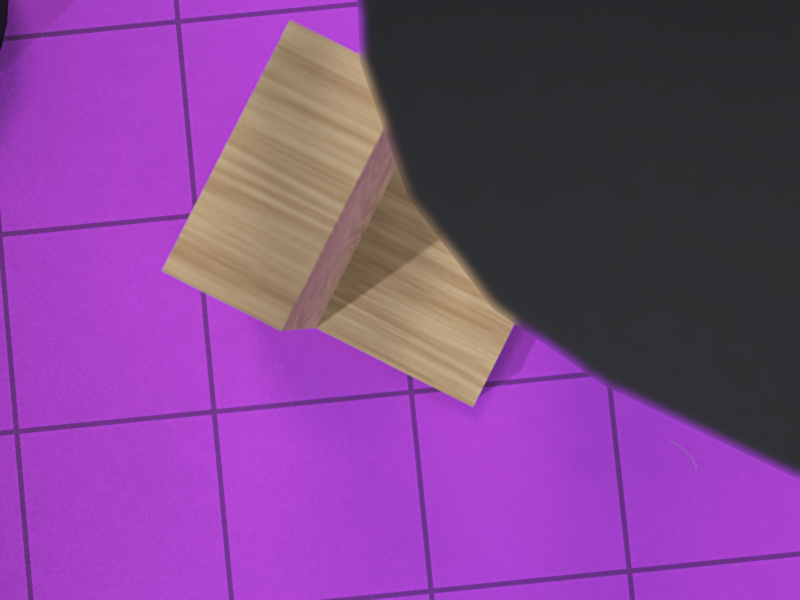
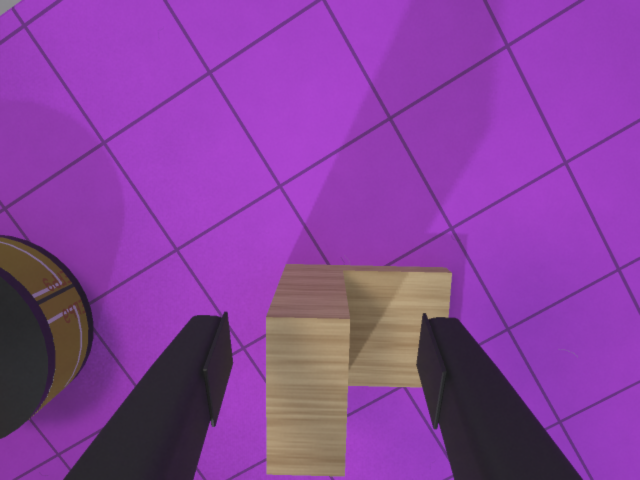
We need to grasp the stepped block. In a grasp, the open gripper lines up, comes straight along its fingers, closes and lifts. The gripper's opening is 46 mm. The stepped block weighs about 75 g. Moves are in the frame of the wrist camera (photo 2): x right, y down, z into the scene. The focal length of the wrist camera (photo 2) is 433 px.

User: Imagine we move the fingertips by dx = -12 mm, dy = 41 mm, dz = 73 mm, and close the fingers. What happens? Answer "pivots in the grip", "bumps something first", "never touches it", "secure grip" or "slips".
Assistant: secure grip

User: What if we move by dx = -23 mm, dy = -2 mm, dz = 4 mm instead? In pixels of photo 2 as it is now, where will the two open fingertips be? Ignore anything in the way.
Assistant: (143, 325) and (324, 327)

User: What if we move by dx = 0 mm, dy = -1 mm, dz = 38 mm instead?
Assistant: (254, 310) and (393, 311)

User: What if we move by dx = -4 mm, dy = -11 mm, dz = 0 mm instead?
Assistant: (215, 293) and (403, 294)

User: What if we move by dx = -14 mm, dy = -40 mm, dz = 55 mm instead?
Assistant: (223, 196) and (347, 197)

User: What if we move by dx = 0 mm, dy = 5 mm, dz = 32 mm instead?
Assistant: (251, 329) and (396, 331)

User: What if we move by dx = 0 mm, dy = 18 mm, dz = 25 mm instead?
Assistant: (247, 378) and (400, 380)
